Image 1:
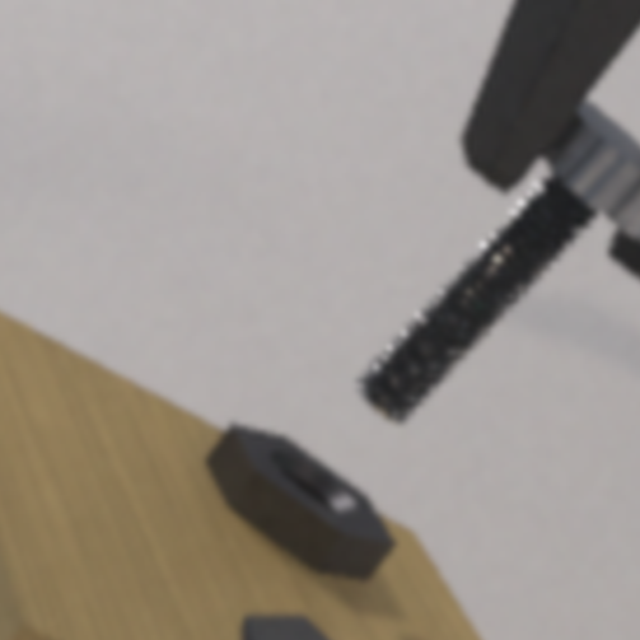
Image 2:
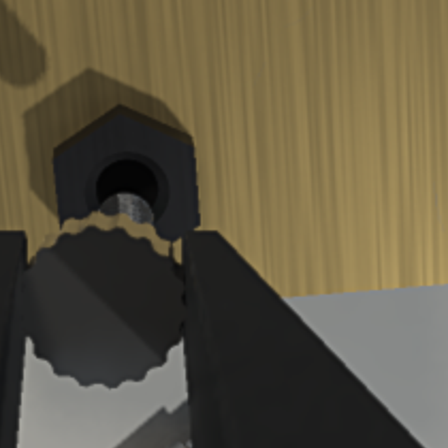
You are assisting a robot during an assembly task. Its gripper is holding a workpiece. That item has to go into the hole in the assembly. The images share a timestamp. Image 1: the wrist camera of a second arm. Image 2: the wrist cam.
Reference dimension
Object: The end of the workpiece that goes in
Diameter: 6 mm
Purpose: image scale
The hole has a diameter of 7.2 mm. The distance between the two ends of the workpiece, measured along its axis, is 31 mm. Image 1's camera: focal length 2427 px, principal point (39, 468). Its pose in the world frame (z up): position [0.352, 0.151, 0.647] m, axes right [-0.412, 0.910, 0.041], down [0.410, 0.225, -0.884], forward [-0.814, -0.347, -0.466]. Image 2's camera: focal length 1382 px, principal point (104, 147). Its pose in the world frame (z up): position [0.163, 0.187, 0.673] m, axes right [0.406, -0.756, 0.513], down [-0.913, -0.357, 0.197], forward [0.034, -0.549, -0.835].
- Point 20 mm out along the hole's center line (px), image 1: (446, 303)
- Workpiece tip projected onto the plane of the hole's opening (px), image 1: (317, 485)
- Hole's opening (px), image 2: (127, 192)
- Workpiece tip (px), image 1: (378, 402)
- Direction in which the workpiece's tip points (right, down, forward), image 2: [0.08, -0.19, 0.98]
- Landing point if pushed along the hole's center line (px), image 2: (124, 191)
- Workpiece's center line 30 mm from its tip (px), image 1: (616, 149)
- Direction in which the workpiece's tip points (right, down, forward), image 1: [-0.61, 0.70, 0.37]
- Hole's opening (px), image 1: (313, 482)
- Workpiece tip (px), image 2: (125, 219)
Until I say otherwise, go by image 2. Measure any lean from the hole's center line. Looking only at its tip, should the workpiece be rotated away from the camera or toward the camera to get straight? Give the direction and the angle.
Toward the camera, 5.7°
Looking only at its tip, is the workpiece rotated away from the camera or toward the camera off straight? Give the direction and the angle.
Away from the camera, 5.7°
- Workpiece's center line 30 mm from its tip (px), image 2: (102, 304)
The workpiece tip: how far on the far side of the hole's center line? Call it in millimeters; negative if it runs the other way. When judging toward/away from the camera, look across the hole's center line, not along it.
-0.1
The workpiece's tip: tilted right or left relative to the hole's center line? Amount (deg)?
Right, 4.2°
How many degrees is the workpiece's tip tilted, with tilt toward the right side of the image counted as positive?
4.2°
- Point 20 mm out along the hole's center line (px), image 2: (130, 256)
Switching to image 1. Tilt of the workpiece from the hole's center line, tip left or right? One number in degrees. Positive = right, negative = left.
-6.4
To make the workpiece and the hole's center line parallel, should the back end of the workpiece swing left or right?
Left
